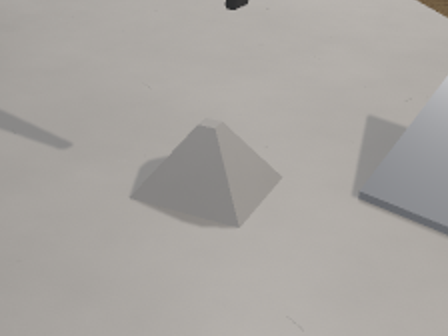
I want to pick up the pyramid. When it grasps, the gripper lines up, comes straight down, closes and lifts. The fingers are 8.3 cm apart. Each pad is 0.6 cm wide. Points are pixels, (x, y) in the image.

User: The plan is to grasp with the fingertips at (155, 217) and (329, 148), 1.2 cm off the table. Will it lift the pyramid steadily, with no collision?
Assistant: No
